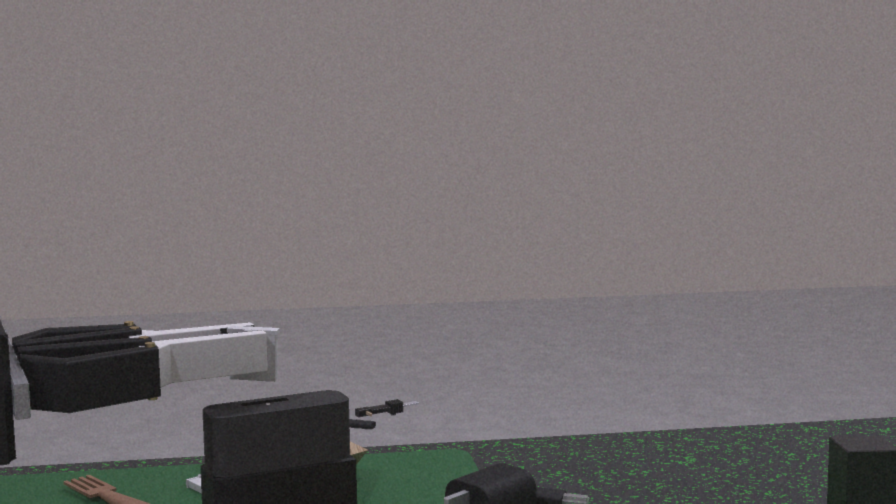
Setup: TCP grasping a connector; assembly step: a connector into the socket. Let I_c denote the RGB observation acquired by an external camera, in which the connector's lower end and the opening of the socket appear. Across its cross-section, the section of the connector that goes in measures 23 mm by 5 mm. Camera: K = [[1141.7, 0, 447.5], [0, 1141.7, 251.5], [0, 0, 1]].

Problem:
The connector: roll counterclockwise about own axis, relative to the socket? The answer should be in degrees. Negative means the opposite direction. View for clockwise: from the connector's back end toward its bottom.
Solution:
-31

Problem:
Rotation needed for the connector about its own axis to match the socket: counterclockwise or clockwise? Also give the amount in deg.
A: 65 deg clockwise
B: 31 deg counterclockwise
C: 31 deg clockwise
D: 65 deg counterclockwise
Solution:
B

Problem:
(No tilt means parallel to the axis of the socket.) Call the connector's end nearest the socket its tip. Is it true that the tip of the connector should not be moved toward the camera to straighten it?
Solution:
No

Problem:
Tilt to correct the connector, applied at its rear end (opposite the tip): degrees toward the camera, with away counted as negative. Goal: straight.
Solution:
-4°

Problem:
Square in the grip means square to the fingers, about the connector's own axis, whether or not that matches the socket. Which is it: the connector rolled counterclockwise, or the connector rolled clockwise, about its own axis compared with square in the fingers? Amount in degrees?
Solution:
clockwise, 31 deg

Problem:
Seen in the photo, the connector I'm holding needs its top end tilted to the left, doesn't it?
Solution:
Yes

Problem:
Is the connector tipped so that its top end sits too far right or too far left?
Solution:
right

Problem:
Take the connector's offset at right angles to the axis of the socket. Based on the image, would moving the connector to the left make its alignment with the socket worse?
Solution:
Yes

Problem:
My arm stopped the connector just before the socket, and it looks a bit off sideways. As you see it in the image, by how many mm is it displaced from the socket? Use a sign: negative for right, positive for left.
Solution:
+5.0 mm

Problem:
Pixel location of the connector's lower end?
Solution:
(253, 379)

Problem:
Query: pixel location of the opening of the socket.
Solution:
(264, 401)

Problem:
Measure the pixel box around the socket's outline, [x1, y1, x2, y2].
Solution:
[239, 397, 289, 406]

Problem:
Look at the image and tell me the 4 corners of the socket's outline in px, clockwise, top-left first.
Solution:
(239, 403), (286, 397), (289, 400), (242, 406)

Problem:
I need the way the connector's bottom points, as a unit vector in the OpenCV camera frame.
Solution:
[-0.03, 0.98, 0.19]

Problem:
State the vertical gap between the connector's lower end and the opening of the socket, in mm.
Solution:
11.9 mm

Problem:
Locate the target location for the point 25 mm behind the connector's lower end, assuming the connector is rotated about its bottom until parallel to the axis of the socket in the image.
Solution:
(251, 329)

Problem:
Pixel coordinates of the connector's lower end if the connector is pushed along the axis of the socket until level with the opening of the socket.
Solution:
(254, 402)
